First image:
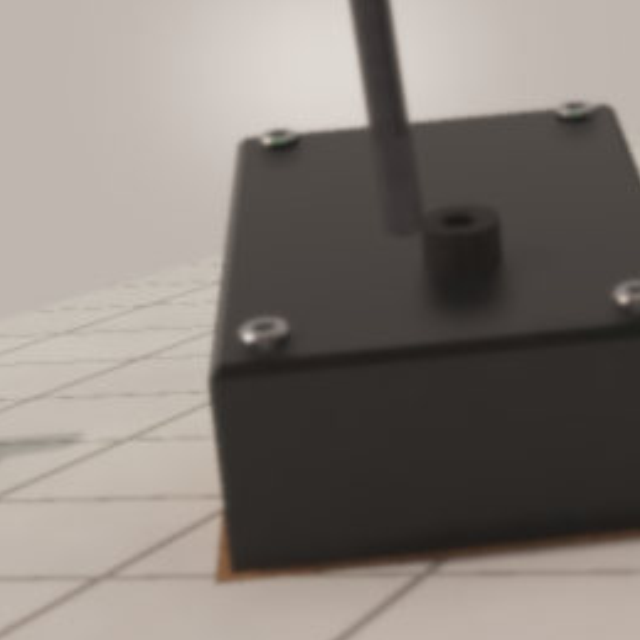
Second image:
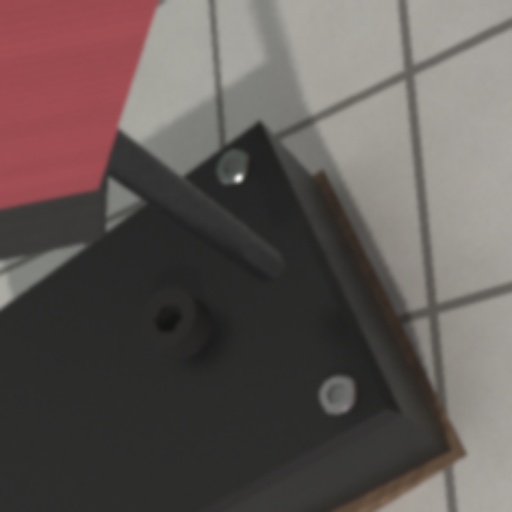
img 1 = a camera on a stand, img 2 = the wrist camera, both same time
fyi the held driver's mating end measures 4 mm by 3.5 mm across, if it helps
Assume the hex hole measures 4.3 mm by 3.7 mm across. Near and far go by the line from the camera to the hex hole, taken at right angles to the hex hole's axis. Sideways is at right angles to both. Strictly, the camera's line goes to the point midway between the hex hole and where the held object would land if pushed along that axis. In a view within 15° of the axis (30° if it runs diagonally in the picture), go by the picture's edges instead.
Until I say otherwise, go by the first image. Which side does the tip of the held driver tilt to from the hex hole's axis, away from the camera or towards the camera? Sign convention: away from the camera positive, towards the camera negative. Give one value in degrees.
-0.5

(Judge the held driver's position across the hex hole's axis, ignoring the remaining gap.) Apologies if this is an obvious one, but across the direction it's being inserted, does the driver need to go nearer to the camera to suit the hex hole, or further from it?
further

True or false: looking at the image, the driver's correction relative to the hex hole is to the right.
True

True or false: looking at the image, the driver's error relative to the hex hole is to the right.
False

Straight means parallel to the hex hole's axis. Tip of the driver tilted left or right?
Right

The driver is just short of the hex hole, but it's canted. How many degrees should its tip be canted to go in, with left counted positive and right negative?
+3.3°
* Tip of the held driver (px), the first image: (405, 230)
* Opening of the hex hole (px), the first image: (459, 219)
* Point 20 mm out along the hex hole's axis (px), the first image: (444, 35)
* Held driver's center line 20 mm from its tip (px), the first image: (374, 32)
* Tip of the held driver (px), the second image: (270, 267)
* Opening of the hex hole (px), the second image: (167, 317)
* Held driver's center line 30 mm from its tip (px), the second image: (144, 175)
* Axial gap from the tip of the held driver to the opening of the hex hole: 5.8 mm
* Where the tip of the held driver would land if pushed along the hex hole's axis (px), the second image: (289, 283)
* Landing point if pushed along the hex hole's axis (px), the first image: (410, 285)

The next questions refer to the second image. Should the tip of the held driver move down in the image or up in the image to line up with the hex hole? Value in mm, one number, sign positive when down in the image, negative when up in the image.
12.3

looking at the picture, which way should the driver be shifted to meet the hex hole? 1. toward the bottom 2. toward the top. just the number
1

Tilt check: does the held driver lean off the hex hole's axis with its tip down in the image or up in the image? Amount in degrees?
Up, 1.9°

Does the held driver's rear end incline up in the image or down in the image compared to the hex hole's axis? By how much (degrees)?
Down, 1.9°
